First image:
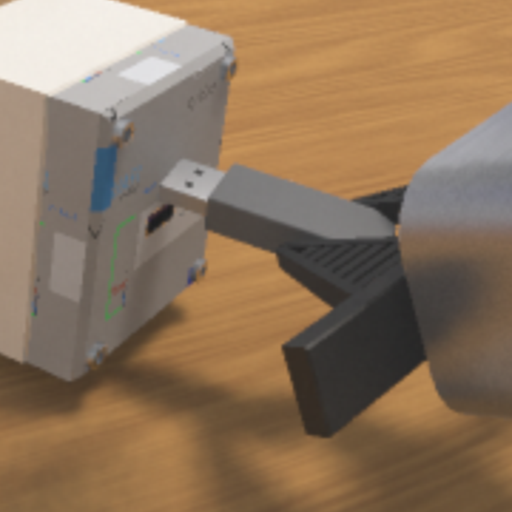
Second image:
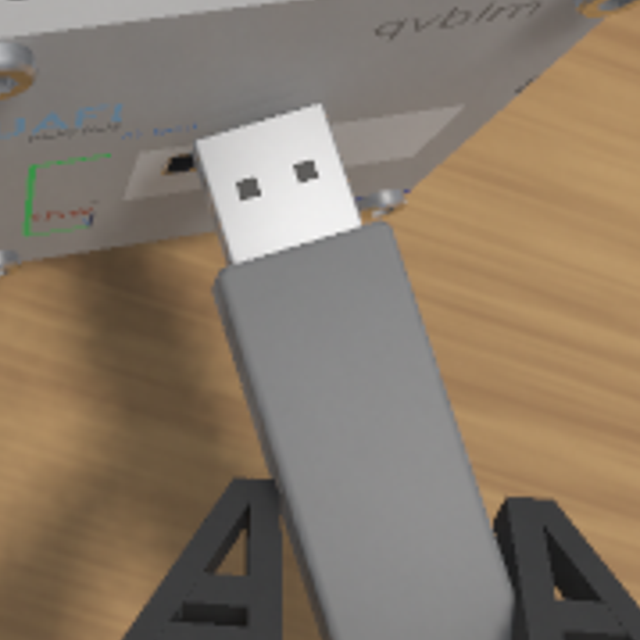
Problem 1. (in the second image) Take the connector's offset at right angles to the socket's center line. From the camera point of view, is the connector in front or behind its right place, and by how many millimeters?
In front, 10 mm
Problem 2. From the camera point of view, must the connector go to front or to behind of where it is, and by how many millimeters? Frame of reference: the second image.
To behind, 10 mm
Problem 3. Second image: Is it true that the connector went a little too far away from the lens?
No
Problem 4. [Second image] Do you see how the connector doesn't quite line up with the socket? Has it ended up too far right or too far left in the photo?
It's ended up too far right.
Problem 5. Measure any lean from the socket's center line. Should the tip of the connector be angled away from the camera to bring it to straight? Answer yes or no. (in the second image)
yes
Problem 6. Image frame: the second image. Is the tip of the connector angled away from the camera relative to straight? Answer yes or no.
no
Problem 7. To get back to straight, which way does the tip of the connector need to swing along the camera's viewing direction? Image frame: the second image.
Away from the camera
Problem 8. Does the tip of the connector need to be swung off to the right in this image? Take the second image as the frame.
Yes.
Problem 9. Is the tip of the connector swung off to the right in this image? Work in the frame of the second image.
No.
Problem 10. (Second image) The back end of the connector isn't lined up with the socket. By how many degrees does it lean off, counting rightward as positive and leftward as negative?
+5°
